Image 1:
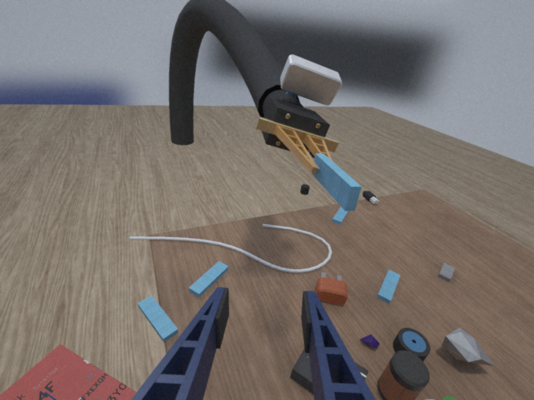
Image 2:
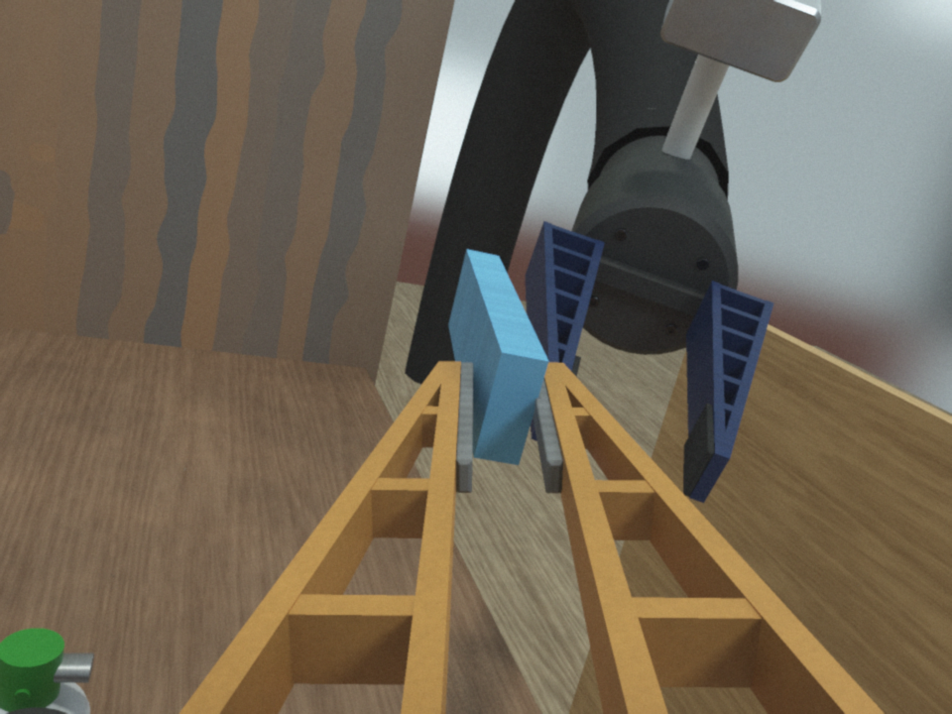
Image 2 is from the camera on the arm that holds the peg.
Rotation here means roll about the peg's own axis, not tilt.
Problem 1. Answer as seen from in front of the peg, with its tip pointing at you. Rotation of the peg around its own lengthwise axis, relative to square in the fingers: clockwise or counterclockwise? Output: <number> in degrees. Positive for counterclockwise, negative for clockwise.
13
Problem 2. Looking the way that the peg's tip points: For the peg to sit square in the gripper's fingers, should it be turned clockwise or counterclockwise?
counterclockwise
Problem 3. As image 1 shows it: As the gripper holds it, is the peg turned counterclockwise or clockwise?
counterclockwise
